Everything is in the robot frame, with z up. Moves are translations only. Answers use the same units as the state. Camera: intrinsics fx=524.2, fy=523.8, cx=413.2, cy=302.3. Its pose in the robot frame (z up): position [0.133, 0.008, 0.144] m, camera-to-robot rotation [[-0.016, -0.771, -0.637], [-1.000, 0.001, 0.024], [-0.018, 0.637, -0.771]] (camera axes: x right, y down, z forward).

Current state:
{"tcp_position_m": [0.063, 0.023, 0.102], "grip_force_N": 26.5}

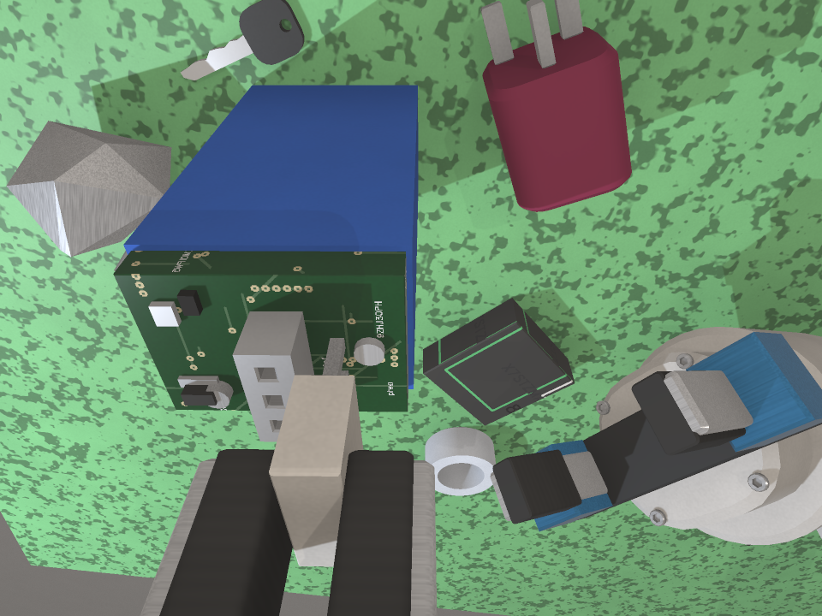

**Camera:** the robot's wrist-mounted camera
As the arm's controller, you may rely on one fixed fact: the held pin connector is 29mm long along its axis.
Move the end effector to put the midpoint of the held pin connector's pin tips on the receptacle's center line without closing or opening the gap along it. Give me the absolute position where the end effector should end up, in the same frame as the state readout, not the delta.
[0.051, 0.039, 0.102]

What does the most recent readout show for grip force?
26.5 N
